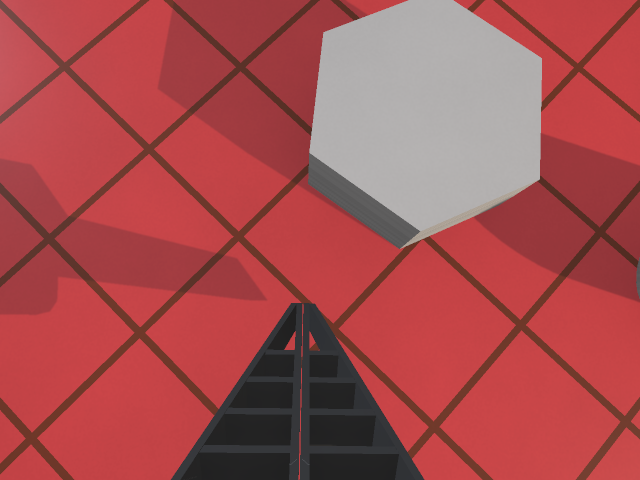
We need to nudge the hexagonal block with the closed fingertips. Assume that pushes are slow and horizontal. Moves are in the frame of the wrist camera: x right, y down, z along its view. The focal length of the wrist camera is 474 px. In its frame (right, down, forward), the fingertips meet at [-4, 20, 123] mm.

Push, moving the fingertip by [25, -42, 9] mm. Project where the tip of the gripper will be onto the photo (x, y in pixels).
[394, 161]

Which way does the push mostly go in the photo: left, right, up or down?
up

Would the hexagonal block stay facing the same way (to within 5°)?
Yes
